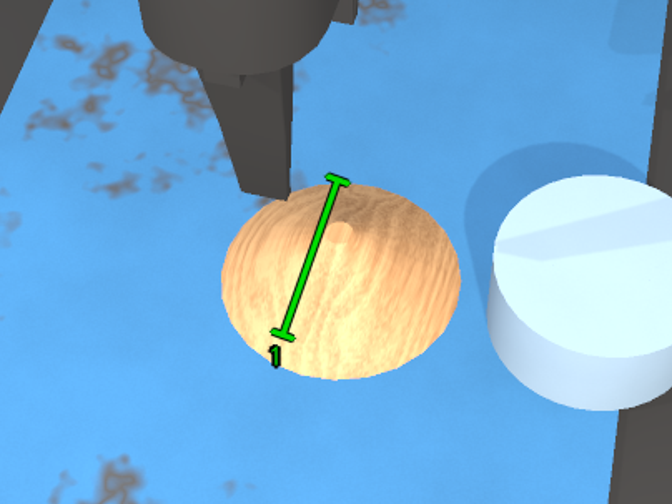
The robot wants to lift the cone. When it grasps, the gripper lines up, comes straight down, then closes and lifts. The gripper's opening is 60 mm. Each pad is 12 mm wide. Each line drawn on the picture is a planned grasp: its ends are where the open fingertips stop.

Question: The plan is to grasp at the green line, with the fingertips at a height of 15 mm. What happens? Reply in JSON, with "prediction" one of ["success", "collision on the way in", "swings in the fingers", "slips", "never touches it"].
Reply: {"prediction": "slips"}
